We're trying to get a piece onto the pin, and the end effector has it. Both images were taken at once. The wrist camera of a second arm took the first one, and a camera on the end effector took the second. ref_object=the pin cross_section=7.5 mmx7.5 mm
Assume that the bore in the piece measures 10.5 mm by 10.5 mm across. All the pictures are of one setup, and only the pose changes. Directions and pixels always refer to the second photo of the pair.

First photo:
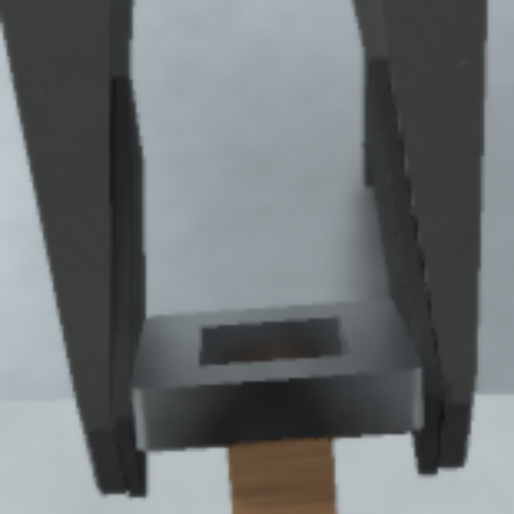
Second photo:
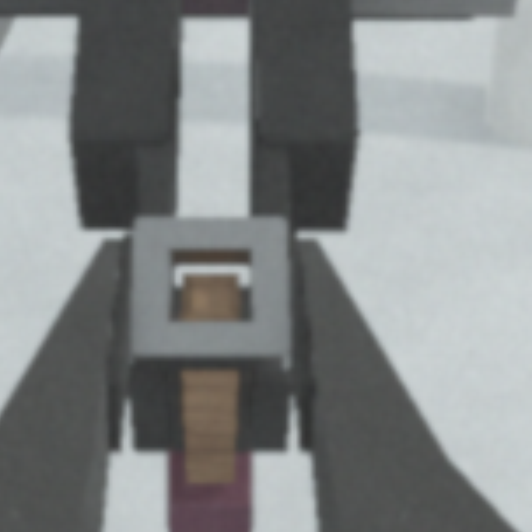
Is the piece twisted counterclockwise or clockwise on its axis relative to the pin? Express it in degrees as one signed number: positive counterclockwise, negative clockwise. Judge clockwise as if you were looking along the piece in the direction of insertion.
1
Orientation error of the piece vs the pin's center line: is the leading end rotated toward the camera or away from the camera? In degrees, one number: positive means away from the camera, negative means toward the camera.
0
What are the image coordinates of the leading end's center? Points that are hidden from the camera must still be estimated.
(210, 301)
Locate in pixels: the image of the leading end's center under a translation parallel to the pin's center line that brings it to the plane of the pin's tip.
(210, 303)

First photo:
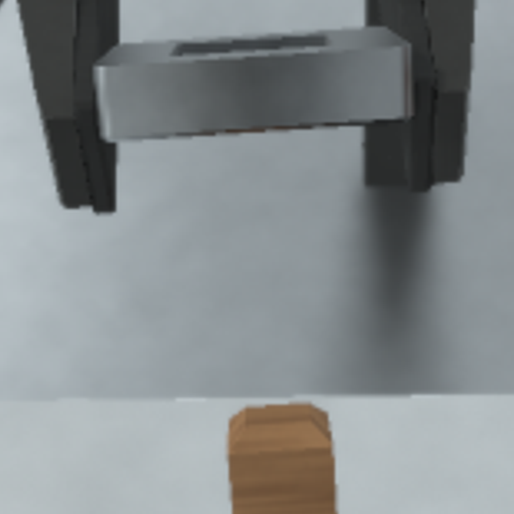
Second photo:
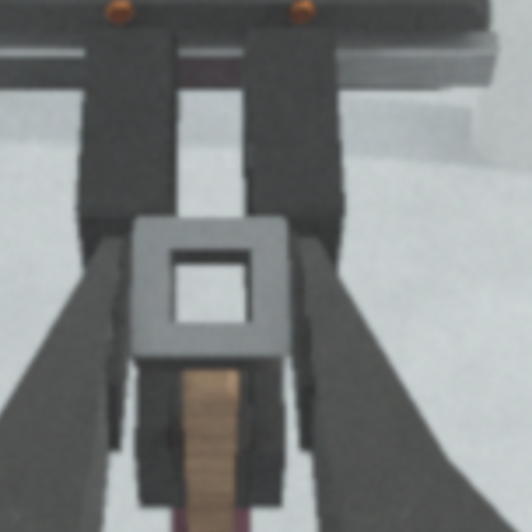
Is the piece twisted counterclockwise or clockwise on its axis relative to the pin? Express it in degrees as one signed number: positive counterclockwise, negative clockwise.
0
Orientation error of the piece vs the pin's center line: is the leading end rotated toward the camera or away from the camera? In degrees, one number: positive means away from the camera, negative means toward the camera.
0
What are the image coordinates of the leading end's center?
(210, 301)
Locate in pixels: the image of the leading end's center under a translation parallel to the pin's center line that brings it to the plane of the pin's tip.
(210, 372)

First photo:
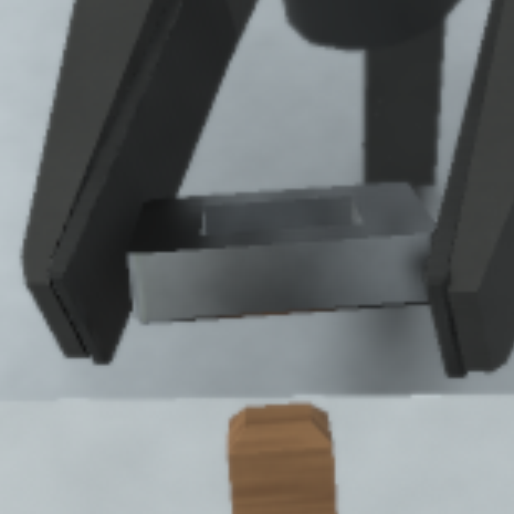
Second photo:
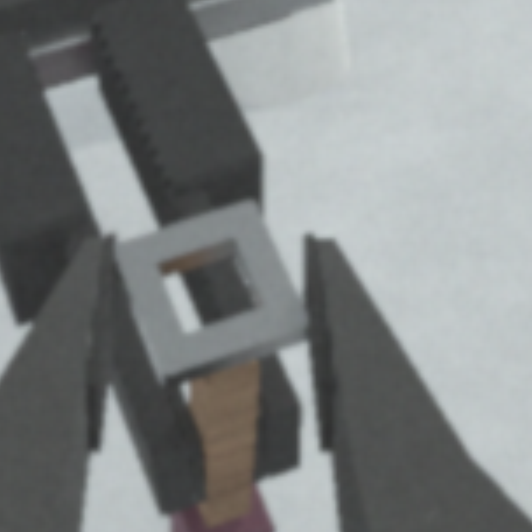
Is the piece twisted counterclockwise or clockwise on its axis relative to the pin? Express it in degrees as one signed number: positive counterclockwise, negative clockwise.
0
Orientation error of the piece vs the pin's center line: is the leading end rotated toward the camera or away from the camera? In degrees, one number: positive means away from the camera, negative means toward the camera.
0
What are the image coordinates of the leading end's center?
(210, 301)
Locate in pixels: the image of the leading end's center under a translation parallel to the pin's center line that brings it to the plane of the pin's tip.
(210, 337)

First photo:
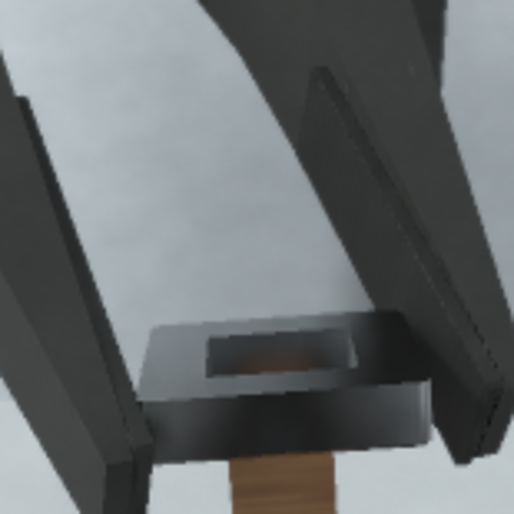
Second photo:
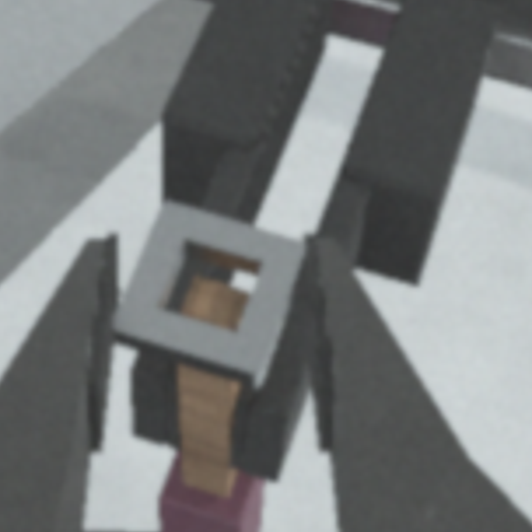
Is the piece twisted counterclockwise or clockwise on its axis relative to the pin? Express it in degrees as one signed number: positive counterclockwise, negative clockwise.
0
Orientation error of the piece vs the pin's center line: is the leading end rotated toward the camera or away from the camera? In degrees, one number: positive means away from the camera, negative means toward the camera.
0
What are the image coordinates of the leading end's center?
(210, 301)
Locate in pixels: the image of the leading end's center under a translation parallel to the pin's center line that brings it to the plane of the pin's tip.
(210, 302)

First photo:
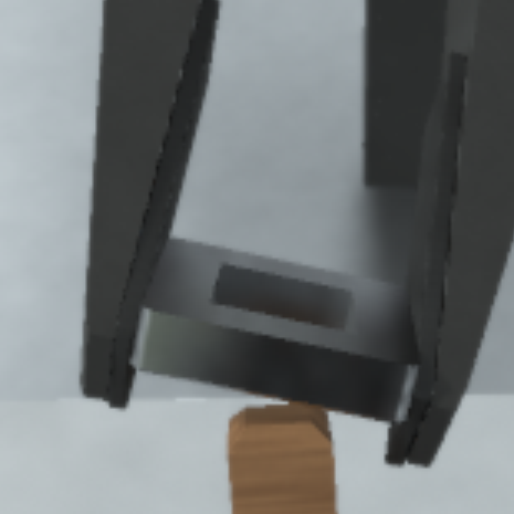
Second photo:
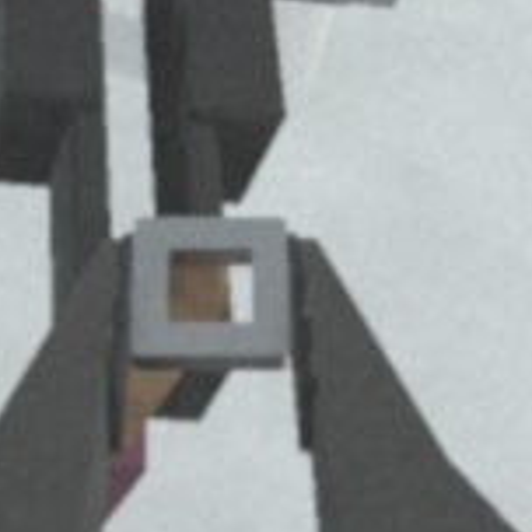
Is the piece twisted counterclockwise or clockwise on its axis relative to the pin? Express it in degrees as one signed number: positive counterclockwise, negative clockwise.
-3
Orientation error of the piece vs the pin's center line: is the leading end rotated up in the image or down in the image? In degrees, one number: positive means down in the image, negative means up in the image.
3
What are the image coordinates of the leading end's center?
(210, 301)
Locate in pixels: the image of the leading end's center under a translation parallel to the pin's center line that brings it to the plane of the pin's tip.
(203, 311)

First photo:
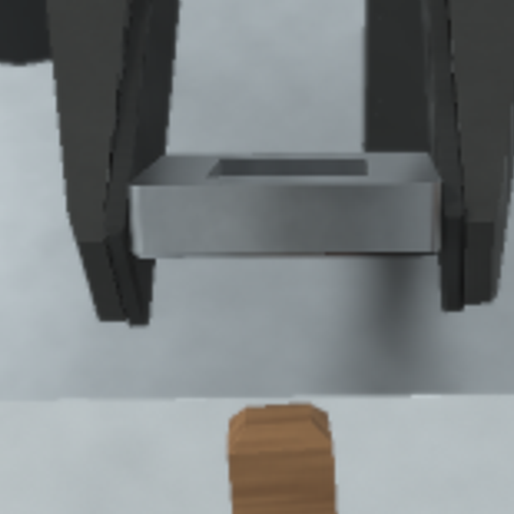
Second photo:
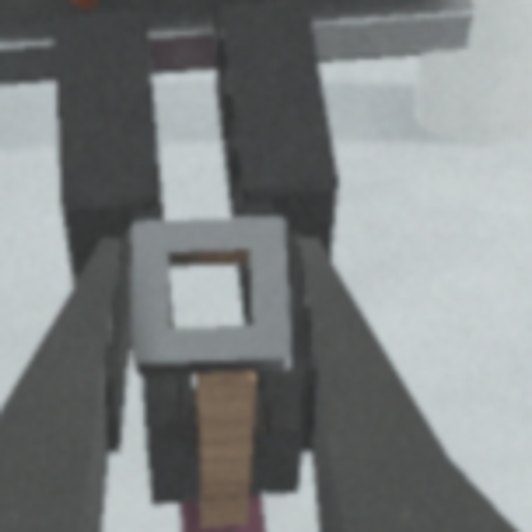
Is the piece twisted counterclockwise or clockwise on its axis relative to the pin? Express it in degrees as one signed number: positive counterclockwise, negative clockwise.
-4
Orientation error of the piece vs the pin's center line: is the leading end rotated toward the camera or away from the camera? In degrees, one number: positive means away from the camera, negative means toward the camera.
3
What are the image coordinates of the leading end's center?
(211, 303)
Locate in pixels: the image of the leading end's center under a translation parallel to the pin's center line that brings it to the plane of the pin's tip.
(211, 348)
